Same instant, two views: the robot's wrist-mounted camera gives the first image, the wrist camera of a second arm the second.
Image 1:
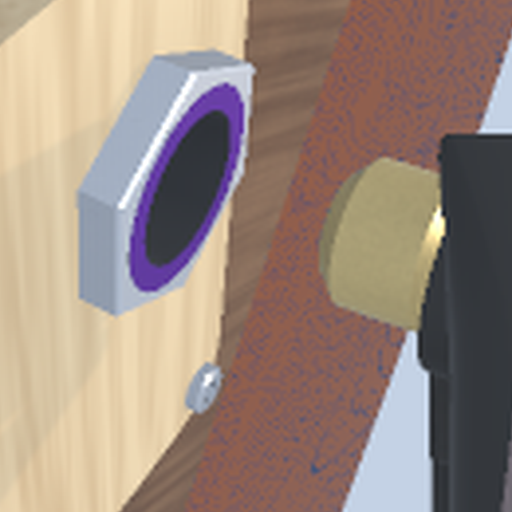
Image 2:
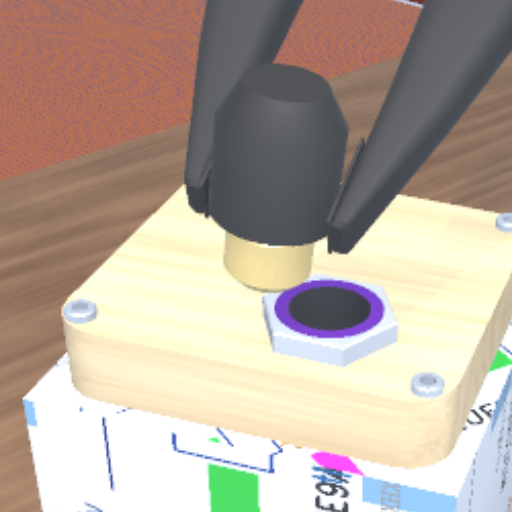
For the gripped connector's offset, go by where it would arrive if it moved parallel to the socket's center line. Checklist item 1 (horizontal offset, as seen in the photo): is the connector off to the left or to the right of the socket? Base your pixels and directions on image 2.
Left
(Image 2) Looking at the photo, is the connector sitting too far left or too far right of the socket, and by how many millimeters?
Too far left, 12.5 mm
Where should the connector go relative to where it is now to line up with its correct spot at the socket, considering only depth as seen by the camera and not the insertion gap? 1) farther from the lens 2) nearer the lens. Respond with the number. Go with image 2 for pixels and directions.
1
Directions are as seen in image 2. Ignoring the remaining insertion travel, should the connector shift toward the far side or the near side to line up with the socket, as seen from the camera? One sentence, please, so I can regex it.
It should shift toward the far side.
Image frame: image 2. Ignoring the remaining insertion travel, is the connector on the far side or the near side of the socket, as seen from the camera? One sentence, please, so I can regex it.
It is on the near side.
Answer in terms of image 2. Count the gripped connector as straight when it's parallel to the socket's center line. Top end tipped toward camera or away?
toward
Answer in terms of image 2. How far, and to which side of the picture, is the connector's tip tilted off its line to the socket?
6° to the left
